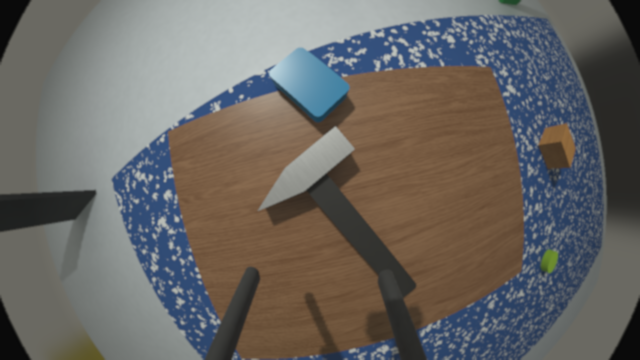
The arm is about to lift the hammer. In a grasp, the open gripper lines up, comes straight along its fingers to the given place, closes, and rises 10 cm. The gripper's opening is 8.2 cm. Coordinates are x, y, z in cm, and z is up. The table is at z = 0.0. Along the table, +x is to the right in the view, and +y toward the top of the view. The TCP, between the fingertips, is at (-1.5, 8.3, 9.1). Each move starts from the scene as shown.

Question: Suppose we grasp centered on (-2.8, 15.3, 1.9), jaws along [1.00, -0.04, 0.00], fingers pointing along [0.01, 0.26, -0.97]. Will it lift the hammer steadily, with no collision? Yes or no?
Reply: No

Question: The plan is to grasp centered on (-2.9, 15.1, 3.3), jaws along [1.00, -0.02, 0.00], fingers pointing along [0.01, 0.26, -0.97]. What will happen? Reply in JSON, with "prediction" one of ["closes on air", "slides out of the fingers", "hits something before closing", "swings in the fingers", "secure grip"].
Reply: {"prediction": "closes on air"}

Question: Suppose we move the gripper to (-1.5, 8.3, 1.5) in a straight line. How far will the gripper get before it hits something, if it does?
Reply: About 6.9 cm

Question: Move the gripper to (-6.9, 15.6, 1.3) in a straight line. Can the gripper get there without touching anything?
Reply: No
